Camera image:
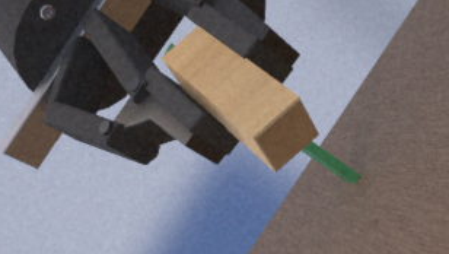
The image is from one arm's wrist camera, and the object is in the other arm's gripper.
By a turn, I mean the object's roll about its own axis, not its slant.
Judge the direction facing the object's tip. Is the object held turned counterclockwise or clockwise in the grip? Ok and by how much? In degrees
clockwise, 16°
